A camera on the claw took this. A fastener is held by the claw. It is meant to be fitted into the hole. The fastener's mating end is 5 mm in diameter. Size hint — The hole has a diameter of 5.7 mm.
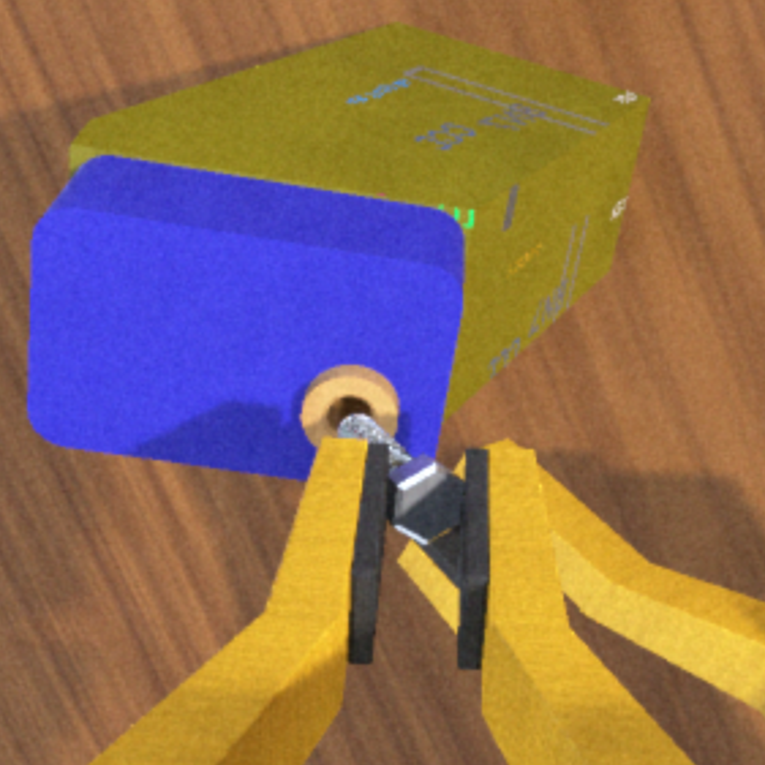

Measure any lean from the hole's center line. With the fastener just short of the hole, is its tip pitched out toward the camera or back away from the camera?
Back away from the camera

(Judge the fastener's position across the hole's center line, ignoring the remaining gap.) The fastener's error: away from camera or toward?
Toward the camera.

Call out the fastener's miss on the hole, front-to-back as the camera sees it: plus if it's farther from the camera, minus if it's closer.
-0.8 mm

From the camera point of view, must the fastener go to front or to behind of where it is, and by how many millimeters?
To behind, 0.8 mm

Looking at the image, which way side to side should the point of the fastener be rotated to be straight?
Right

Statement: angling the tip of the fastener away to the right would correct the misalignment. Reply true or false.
true

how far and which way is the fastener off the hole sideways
1.0 mm right
